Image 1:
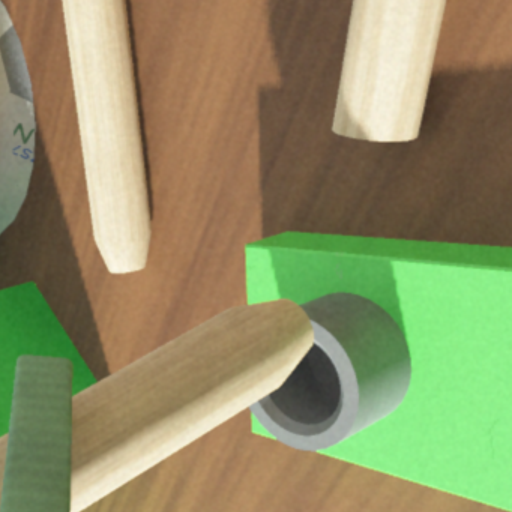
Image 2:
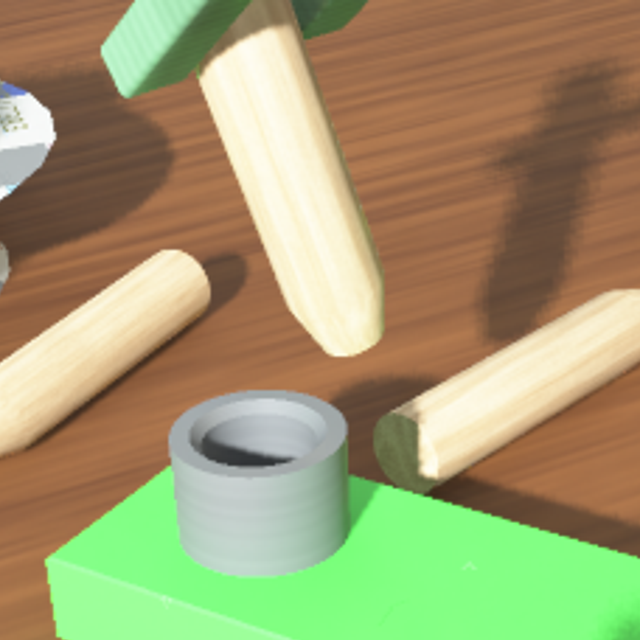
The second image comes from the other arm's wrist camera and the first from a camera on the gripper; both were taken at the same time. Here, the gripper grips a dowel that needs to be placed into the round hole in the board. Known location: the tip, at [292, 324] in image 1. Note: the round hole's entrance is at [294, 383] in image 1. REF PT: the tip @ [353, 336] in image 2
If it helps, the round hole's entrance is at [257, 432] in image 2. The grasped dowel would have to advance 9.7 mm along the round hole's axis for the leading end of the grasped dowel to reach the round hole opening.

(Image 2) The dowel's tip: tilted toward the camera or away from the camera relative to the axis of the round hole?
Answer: Away
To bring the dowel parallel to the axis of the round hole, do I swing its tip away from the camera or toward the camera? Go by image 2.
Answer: Toward
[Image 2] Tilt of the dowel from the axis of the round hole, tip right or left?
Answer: Right
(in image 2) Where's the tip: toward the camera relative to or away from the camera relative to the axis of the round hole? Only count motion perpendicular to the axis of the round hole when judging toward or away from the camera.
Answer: Away
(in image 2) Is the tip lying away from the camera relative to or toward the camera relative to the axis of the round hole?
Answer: Away
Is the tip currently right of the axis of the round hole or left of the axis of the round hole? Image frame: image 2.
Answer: Right
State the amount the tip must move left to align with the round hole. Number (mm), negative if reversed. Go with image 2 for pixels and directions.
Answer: 14
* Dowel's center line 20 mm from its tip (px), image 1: [190, 385]
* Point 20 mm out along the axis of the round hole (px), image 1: [215, 420]
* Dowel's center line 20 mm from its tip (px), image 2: [307, 211]
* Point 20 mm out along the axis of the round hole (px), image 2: [248, 297]
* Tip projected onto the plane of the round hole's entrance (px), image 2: [356, 400]
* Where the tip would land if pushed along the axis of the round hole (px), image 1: [330, 309]
